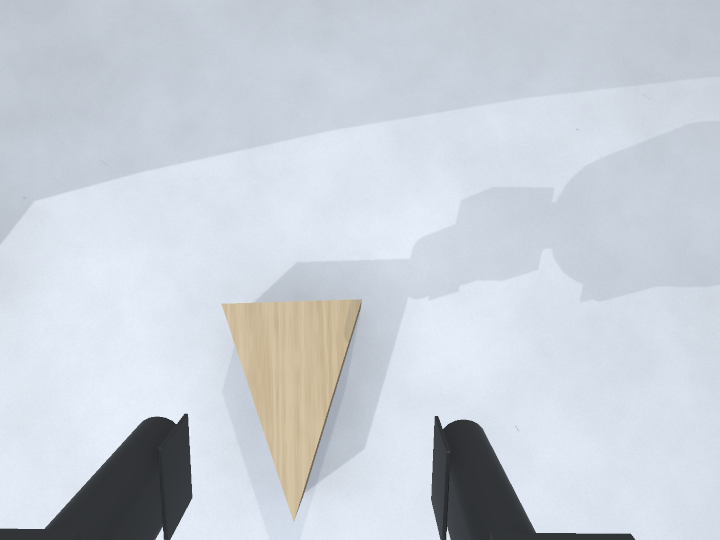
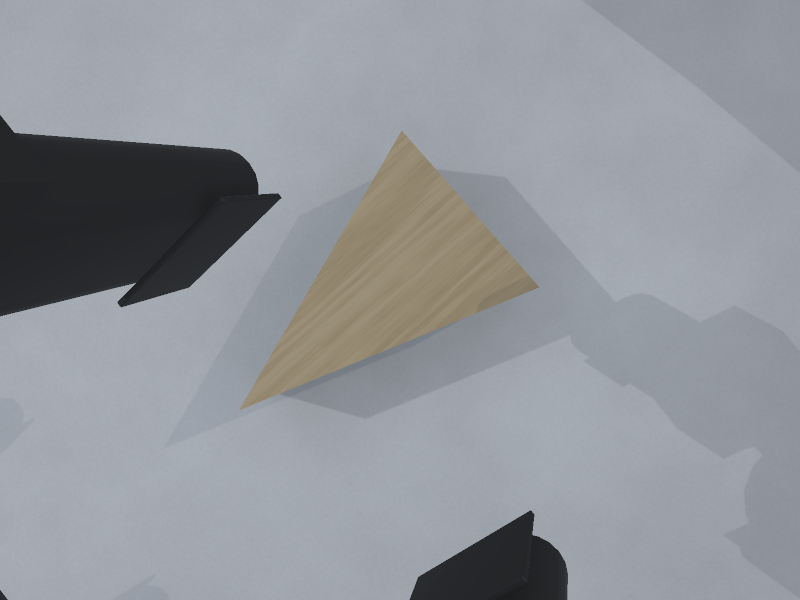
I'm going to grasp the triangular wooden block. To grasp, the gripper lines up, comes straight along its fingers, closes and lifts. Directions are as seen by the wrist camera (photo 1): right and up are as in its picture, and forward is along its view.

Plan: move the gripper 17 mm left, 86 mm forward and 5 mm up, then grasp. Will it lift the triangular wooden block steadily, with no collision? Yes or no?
Yes

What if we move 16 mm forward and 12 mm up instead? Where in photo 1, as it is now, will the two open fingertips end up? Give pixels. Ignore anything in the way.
(213, 387) and (424, 390)

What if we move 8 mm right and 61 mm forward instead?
(271, 391) and (429, 392)

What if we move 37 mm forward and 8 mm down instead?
(231, 435) and (415, 437)

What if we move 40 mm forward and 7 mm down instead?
(234, 429) and (413, 431)

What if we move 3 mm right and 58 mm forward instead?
(256, 392) and (417, 394)

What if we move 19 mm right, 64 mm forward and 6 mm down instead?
(304, 405) and (458, 407)
